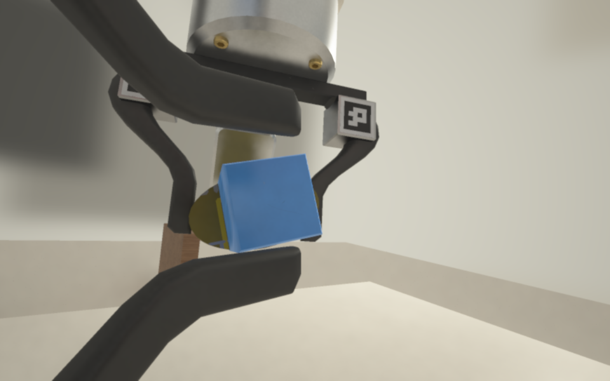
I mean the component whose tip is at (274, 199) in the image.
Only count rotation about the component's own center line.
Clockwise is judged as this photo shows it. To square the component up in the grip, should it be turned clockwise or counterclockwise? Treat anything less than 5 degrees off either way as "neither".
Clockwise
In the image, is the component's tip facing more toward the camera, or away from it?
Toward
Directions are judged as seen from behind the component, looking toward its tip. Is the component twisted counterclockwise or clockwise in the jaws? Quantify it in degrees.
Clockwise, 15 degrees
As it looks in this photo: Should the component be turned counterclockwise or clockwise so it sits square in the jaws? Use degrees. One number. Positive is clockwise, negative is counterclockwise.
15
